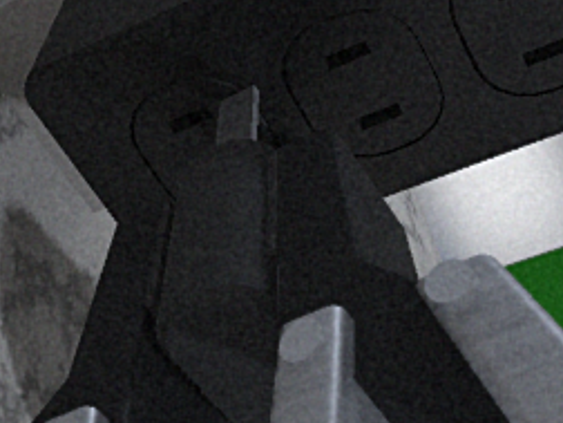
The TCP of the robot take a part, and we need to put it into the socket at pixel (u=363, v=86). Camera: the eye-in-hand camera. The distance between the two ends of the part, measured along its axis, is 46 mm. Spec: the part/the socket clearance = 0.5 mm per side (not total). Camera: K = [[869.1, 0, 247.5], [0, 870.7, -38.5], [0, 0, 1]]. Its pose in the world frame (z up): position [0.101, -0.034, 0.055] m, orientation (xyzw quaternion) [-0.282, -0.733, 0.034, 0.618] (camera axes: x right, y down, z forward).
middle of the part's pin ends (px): (260, 123)
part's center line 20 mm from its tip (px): (257, 210)
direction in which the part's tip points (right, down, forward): [0.04, -0.44, 0.90]
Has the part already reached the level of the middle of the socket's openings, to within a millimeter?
yes
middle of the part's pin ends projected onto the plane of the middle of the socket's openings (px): (260, 122)
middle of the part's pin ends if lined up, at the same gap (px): (363, 87)
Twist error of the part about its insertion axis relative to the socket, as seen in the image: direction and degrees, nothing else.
counterclockwise 4°
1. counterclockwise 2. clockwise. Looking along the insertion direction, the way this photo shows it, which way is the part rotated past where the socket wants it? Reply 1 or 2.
1
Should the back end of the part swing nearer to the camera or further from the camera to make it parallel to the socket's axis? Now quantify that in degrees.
0 deg
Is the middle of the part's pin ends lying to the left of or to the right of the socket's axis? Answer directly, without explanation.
left
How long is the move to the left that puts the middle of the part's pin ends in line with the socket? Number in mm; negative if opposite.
-16.5
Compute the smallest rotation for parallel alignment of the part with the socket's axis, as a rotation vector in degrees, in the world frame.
[0, 0, 0]
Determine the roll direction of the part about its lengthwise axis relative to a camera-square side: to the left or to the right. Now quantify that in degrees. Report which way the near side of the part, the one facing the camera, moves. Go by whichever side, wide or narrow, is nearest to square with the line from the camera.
34 deg left
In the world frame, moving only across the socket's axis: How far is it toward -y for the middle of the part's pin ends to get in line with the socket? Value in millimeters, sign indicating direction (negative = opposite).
-0.9
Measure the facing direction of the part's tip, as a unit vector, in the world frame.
[-1.00, -0.08, 0.00]
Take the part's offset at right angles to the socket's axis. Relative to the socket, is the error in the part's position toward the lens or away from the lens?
Away from the lens
